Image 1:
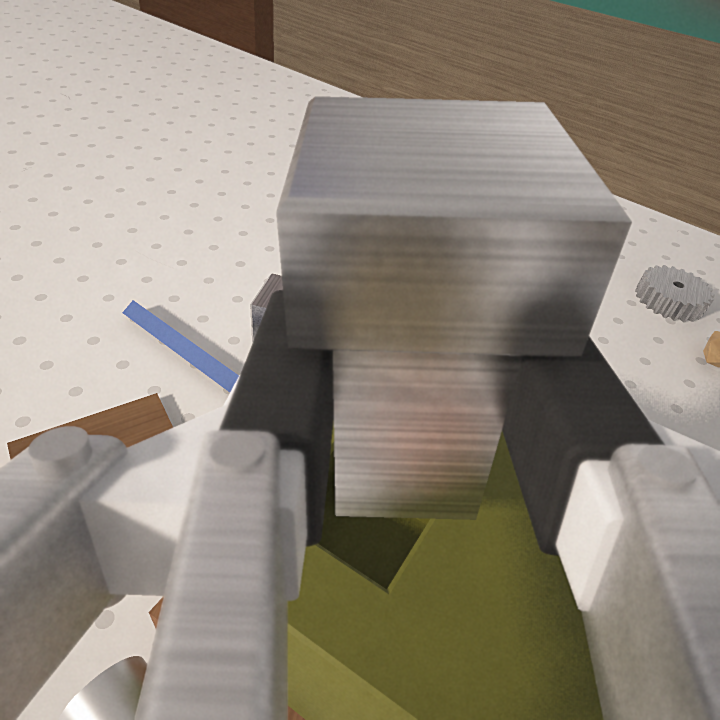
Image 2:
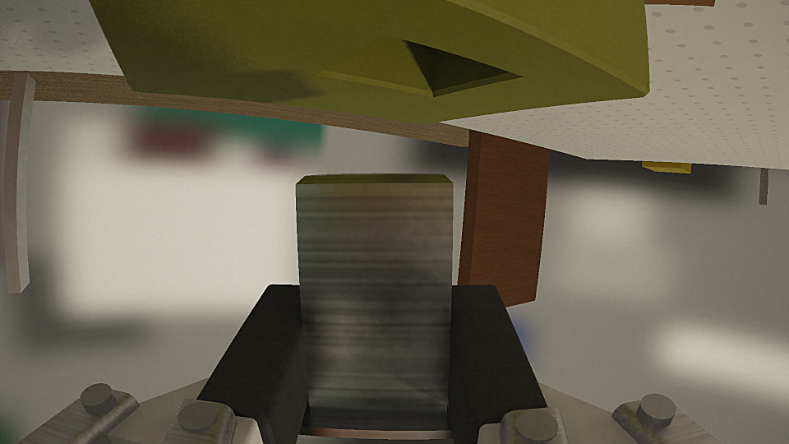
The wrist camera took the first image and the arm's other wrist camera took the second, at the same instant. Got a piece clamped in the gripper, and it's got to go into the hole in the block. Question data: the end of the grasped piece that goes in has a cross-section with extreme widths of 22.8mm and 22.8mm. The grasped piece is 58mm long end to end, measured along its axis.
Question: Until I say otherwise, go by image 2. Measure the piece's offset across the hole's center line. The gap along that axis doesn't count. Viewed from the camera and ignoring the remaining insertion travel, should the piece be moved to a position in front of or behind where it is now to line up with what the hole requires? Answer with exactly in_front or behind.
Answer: behind
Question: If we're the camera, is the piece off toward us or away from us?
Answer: toward us
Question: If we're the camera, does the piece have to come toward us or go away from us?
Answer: away from us
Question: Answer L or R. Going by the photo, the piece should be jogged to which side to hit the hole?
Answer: R
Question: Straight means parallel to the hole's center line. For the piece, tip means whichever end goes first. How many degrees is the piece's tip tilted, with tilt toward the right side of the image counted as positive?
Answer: -4°
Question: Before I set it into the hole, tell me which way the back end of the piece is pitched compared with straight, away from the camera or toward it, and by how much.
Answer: Away from the camera by 3°
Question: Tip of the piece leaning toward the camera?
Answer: Yes
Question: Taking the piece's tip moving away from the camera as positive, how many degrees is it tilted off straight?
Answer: -3°
